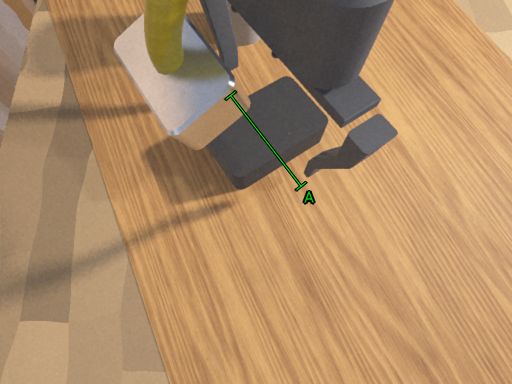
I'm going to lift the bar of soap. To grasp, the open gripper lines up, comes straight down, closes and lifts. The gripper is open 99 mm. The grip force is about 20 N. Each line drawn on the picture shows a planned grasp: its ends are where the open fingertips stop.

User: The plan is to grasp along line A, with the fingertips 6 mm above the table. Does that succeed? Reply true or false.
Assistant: true
